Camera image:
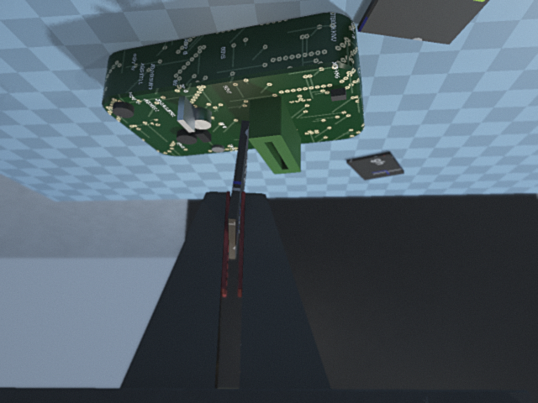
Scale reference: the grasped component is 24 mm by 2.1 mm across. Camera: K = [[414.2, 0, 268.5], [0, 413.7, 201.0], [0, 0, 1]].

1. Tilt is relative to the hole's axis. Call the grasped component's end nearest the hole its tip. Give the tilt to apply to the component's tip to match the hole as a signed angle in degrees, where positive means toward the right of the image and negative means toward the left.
-4°

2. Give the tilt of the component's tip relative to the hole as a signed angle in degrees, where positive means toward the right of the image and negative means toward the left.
+4°

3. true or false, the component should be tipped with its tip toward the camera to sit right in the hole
true

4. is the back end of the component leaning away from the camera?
no

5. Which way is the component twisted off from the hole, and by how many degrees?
Clockwise, 19°

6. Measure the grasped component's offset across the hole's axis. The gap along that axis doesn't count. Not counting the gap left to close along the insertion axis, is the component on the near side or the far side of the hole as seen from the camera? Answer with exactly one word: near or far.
near

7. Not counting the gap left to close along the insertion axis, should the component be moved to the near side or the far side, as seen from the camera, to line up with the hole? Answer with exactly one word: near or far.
far

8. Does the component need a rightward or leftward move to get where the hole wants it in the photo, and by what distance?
Rightward, 11 mm

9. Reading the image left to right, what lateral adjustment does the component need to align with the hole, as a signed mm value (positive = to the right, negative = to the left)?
+11 mm

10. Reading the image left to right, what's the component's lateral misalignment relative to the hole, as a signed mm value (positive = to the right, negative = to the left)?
-11 mm
